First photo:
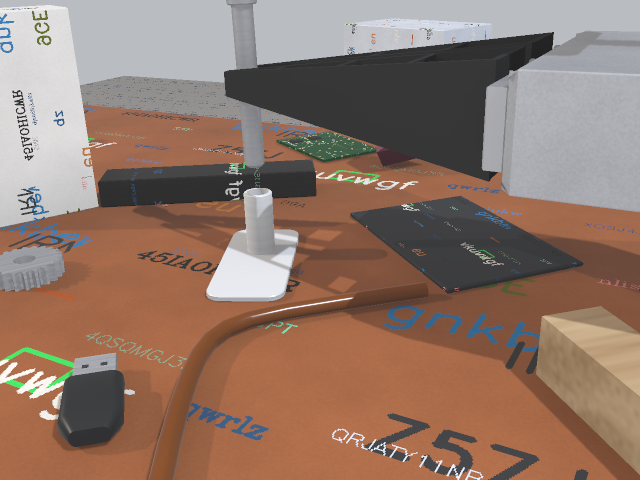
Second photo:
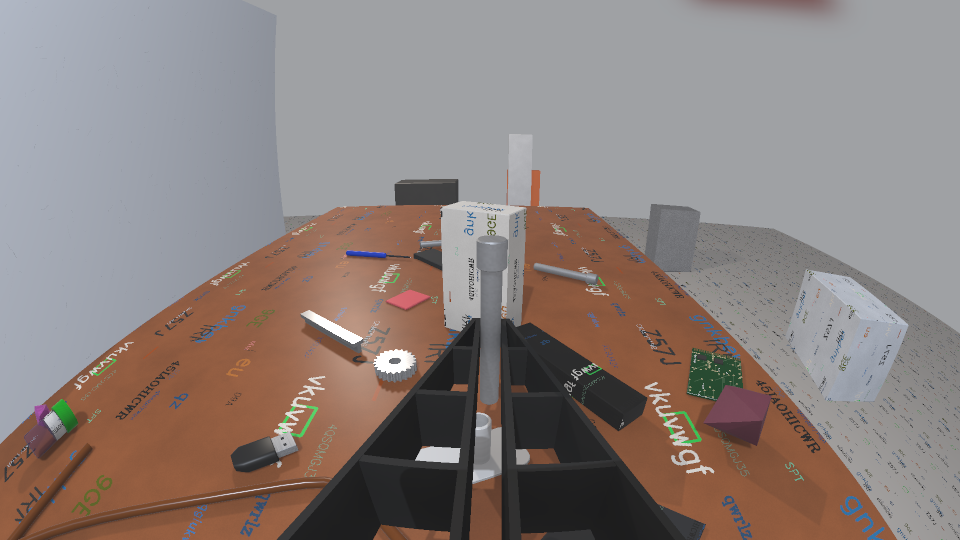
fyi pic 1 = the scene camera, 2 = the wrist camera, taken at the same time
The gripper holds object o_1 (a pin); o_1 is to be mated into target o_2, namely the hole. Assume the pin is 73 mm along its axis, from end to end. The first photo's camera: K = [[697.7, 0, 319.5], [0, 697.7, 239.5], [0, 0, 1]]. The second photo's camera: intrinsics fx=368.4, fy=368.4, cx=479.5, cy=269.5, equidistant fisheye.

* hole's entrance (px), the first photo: x=257, y=191
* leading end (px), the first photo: x=254, y=166
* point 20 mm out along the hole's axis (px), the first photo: x=254, y=143
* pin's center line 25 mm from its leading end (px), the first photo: x=249, y=104
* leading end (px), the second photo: x=489, y=400
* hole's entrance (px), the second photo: x=478, y=420
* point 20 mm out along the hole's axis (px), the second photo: x=478, y=386
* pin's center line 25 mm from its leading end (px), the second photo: x=490, y=353
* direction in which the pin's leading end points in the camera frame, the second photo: [0.00, 0.94, 0.33]
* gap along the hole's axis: 9.2 mm
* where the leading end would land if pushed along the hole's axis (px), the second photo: x=488, y=415
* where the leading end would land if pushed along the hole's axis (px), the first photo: x=256, y=187
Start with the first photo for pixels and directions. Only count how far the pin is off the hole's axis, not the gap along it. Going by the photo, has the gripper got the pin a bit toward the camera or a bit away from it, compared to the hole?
A bit away from the camera, 5.6 mm.
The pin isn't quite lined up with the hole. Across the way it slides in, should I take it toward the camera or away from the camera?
toward
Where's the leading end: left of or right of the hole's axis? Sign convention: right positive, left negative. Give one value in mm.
-0.4
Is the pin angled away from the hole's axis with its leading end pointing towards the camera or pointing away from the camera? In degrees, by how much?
towards, 1°
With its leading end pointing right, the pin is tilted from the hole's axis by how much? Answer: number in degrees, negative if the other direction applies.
1
